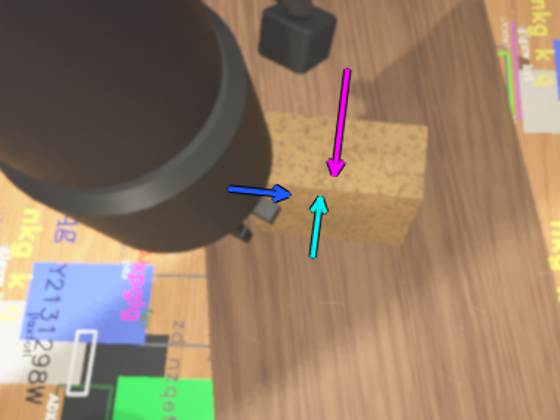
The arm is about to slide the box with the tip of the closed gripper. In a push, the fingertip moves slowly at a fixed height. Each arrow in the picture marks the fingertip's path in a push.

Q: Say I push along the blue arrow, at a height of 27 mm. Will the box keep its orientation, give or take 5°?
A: Yes
